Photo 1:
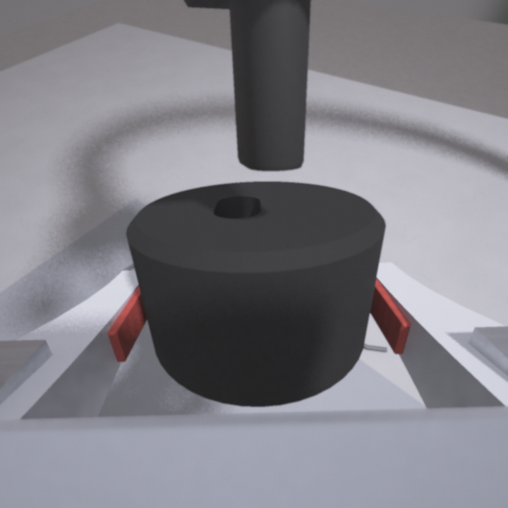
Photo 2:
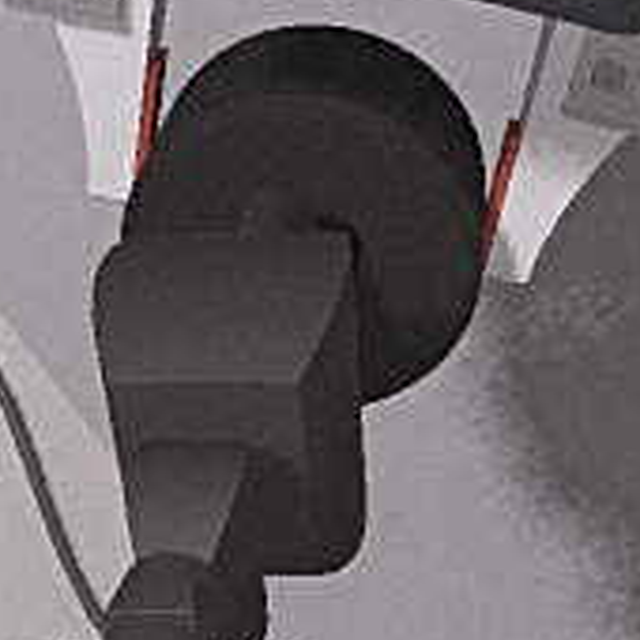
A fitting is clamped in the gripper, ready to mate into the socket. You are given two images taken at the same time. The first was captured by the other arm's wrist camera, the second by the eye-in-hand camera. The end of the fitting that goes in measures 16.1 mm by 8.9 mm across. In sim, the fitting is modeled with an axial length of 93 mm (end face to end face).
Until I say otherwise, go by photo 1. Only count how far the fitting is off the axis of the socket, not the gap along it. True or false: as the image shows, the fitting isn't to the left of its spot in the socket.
True
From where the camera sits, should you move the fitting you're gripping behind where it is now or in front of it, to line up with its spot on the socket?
Behind
